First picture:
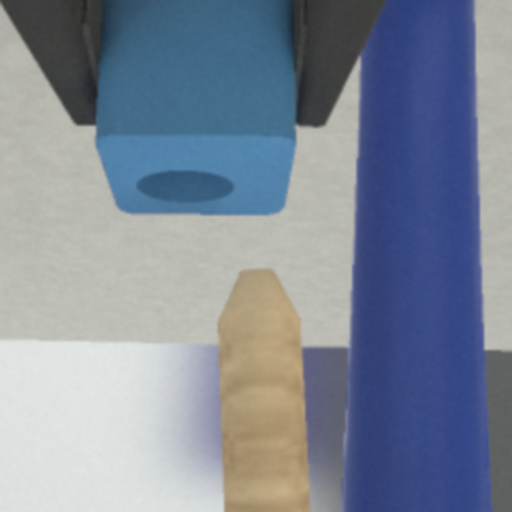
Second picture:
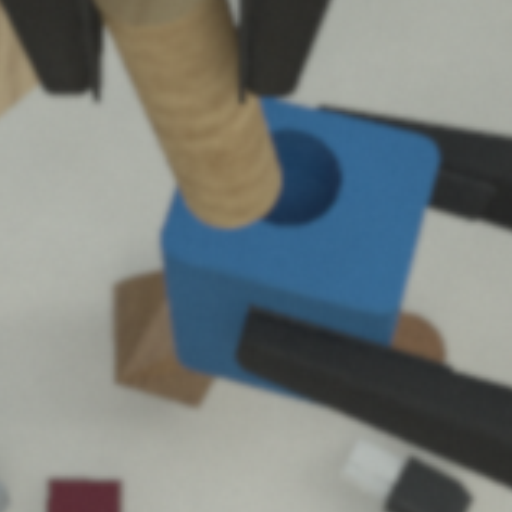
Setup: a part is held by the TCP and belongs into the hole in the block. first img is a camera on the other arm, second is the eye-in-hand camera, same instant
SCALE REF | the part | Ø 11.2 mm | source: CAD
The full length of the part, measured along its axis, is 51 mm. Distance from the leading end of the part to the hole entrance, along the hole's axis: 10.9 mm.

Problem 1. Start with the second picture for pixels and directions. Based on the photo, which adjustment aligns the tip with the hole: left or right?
right
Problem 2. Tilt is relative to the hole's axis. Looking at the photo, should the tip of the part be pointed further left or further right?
It should be pointed further left.
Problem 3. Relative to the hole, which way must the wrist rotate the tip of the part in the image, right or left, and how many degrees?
Left, 8 degrees
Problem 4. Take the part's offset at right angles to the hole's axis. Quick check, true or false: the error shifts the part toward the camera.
True
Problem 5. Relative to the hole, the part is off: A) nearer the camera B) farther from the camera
A
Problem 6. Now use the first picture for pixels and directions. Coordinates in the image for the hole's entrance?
[185, 187]
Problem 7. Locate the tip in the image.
[256, 270]
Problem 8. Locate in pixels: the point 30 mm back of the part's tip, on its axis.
[266, 499]
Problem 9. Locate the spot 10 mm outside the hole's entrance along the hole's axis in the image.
[183, 257]
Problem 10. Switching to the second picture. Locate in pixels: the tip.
[239, 205]
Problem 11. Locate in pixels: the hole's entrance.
[288, 177]
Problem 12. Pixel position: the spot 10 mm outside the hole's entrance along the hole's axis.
[290, 142]
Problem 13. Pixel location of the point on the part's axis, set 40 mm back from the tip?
[176, 35]
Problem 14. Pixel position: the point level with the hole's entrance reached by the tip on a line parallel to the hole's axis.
[239, 240]
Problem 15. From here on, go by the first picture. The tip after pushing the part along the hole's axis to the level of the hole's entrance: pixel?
[256, 195]
